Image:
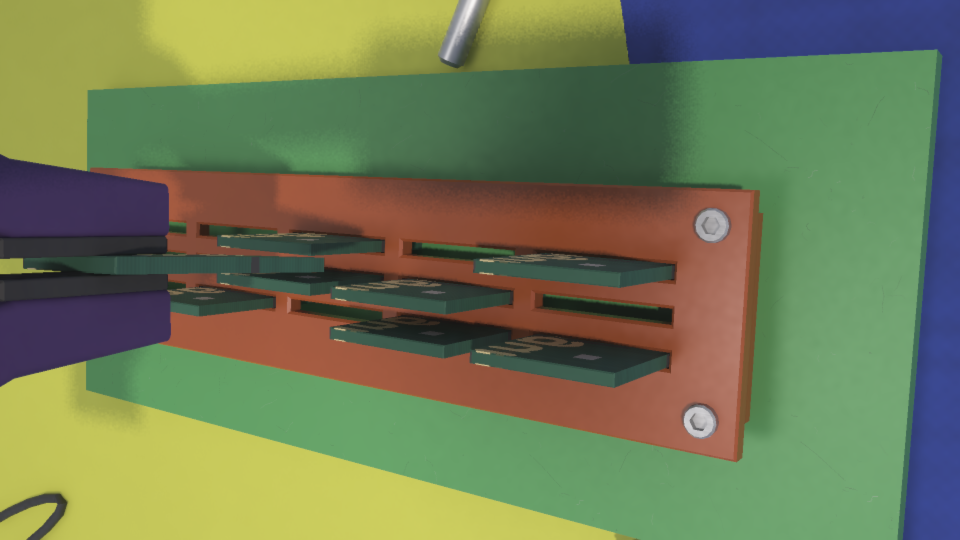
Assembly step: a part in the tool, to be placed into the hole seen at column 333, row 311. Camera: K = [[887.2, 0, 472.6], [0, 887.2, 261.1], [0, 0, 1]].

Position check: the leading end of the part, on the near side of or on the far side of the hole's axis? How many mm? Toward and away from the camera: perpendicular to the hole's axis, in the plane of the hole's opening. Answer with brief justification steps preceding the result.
Leading end at [272, 262], hole at [333, 311]
Gap along the axis ≈ 34.6 mm
Pushed straight in, it lands at [411, 254]
Its miss has a component of 84.0 px to the near side
Scale that way ≈ 3.99 px/mm
Offset = 84.0 / 3.99 = 21.1 mm
=> Near side, 21.1 mm
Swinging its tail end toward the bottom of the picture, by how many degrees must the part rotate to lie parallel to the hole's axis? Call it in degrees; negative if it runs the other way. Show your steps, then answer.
Leading end at [272, 262]
30 mm back along its center line: [81, 263]
If it were straight, that would be at [94, 274]
The difference has a component of 13.0 px toward the top of the picture
At about 7.95 px/mm, that's 13.0 / 7.95 = 1.6 mm
Its tail end leans asin(1.6 / 30) = 3° that way, so its leading end points toward the bottom of the picture
=> 3
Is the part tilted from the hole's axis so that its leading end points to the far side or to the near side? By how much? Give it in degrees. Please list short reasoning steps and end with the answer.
Leading end at [272, 262]
30 mm back along its center line: [81, 263]
If it were straight, that would be at [94, 274]
The difference has a component of 13.0 px to the far side
At about 4.68 px/mm, that's 13.0 / 4.68 = 2.8 mm
Its tail end leans asin(2.8 / 30) = 5° that way, so its leading end points to the near side
=> Near side, 5 degrees
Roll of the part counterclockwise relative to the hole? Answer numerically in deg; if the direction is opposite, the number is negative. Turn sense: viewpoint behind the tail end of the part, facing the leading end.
3
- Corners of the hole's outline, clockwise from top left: [289, 298], [380, 312], [380, 325], [288, 311]
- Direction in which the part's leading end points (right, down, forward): [0.64, 0.00, 0.77]
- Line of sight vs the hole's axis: 43 degrees
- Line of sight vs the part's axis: 52 degrees
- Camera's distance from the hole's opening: 17.8 cm
